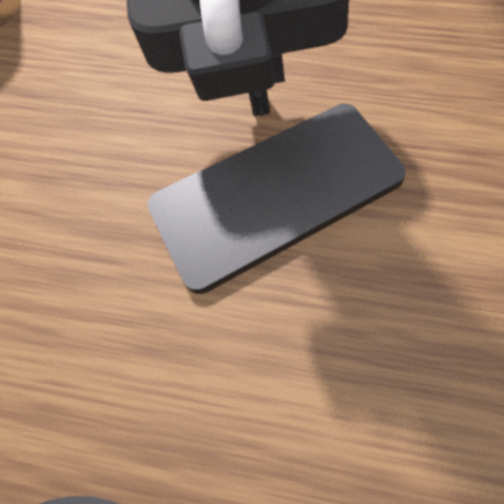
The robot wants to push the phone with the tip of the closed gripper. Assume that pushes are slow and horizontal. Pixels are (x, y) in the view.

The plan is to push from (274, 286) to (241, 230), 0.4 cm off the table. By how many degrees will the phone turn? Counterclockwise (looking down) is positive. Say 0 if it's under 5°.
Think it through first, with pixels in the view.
In the view, it goes mostly up.
The center of mass is at (278, 190).
The push's line passes left of the center of mass.
Pushing up, left of the center of mass, turns it clockwise.
Answer: -20
